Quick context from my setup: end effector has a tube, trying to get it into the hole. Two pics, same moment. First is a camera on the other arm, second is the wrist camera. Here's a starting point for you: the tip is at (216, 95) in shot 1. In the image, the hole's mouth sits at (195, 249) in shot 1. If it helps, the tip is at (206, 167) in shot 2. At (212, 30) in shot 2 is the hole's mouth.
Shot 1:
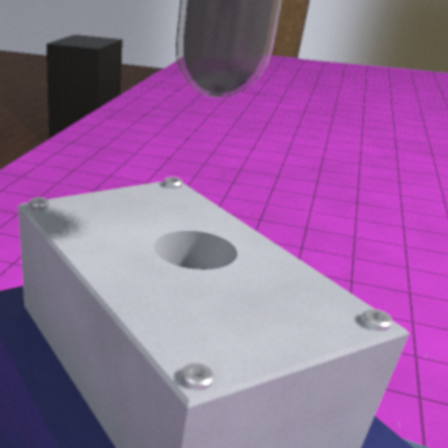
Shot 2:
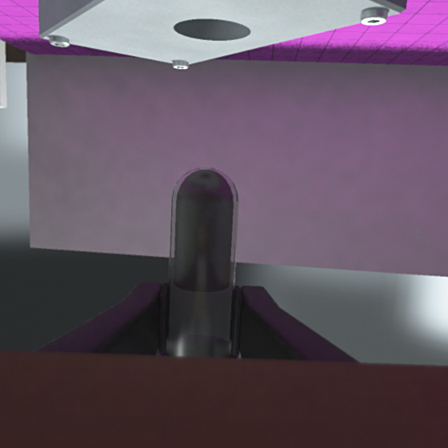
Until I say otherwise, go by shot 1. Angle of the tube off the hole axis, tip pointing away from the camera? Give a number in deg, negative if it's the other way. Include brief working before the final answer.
Tip at (216, 95)
10 mm back along its center line: (222, 50)
If it were straight, that would be at (222, 50)
The difference has a component of 0.0 px away from the camera
At about 0.74 px/mm, that's 0.0 / 0.74 = 0.0 mm
Its rear end leans asin(0.0 / 10) = 0° that way
=> 0
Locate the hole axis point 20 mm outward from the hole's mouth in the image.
(204, 182)
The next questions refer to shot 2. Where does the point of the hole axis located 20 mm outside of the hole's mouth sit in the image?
(209, 97)
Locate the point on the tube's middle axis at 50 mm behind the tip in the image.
(200, 313)
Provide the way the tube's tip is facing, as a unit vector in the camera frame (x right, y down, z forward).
[0.04, -0.98, -0.17]
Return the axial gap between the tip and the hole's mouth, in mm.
41.8 mm
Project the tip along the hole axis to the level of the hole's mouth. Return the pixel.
(212, 30)
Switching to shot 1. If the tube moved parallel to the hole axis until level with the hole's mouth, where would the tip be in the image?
(195, 248)
